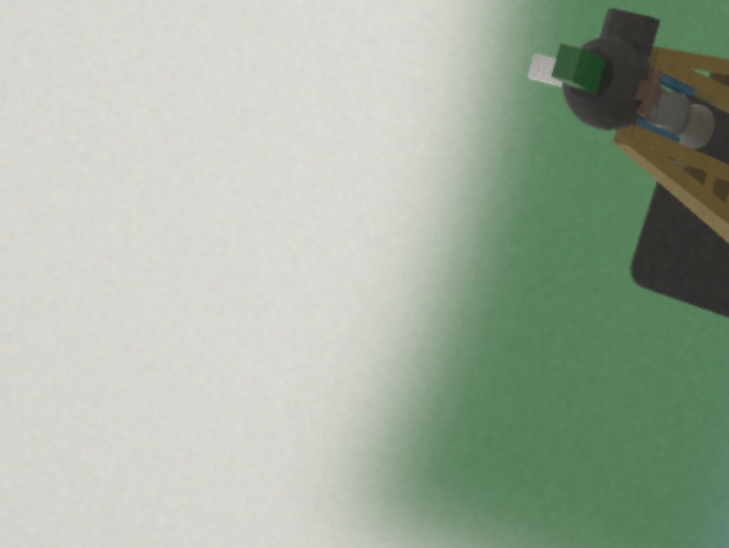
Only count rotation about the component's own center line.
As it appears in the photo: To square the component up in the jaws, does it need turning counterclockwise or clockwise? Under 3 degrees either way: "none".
none

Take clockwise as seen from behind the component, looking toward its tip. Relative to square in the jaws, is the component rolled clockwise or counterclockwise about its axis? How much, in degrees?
0 degrees
